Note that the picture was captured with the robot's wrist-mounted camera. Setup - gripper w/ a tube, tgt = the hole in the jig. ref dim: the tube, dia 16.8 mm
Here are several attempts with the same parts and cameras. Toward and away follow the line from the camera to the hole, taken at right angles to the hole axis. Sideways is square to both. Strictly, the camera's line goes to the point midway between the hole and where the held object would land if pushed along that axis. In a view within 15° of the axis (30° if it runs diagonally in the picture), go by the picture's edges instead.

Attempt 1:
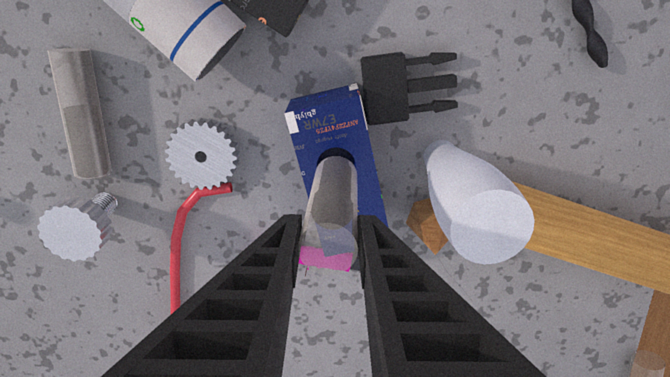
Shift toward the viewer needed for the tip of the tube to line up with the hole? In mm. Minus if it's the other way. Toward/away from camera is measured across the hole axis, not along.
-2.7

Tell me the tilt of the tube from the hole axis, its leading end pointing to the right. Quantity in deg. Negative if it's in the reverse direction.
3

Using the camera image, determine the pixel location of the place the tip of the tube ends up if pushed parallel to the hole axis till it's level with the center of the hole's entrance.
[335, 160]

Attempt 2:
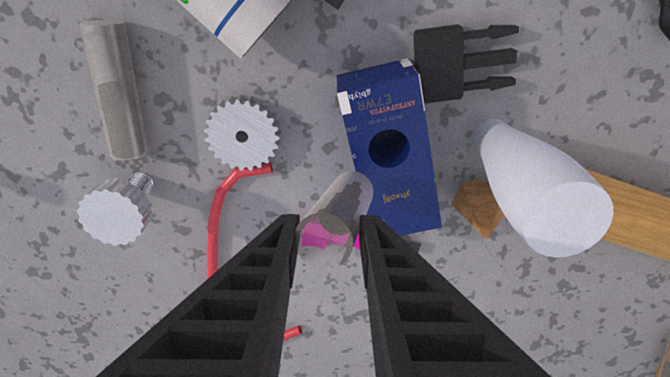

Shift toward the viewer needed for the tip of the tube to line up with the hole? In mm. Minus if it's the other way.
9.5

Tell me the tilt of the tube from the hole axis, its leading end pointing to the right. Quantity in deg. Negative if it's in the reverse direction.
8

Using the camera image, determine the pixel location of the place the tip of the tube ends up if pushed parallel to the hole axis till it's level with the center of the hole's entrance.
[351, 176]

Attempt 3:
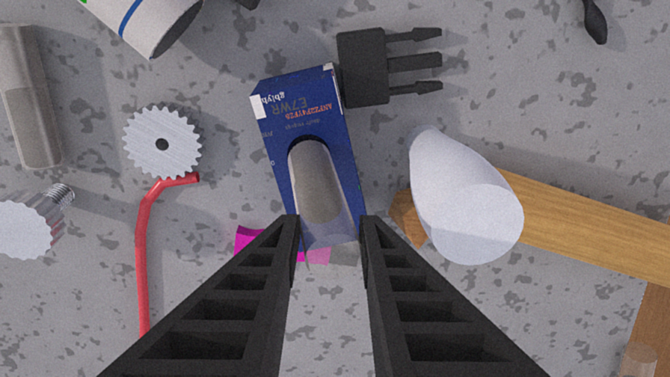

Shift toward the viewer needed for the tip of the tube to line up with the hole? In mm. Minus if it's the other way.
-0.2

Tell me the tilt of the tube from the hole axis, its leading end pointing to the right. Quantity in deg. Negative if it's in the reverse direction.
-9

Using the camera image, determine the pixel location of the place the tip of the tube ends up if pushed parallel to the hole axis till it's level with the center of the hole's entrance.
[309, 154]

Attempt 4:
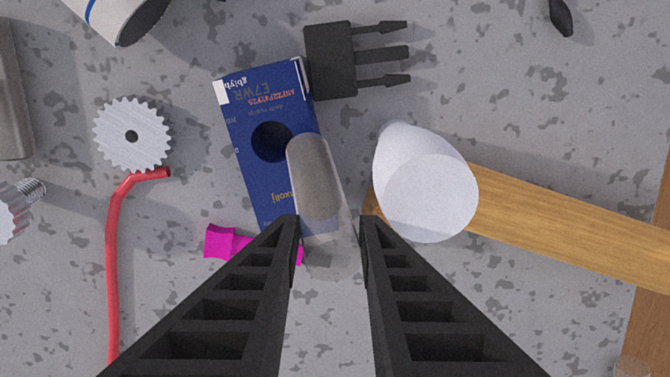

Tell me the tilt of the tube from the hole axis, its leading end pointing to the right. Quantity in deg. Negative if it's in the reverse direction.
-16

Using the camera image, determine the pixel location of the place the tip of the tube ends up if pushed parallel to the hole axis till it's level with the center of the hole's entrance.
[308, 145]

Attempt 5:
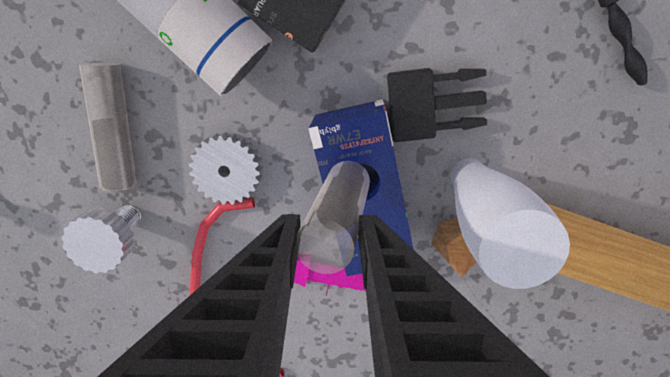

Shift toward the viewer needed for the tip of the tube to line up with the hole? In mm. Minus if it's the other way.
-5.2

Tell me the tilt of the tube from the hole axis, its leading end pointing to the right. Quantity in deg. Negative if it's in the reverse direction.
5

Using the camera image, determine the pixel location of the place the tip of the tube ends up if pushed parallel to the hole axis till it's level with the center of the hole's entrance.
[349, 171]

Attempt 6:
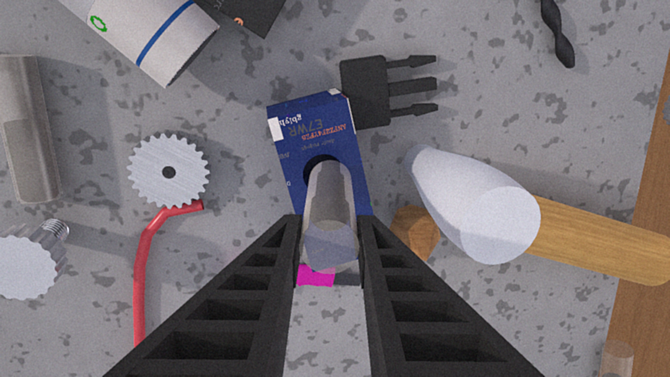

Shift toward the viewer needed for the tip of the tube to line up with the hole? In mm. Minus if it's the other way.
0.8

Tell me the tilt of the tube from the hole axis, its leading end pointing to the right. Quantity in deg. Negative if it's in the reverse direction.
8

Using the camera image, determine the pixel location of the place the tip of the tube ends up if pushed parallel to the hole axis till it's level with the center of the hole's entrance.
[327, 174]

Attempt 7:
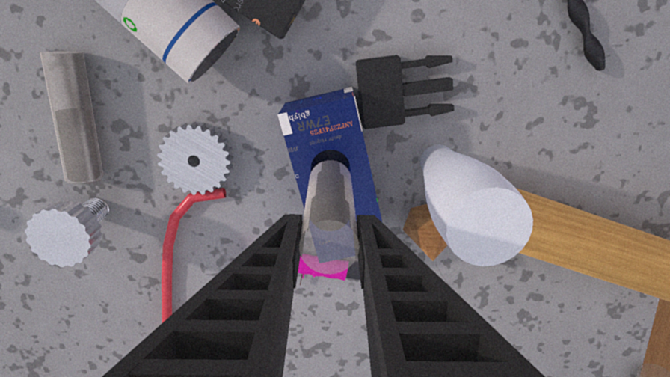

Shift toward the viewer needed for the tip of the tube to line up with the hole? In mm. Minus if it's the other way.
0.0

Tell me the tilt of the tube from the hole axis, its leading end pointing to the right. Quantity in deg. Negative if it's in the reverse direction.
0

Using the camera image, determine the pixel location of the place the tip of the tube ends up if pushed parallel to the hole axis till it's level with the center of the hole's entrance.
[330, 168]
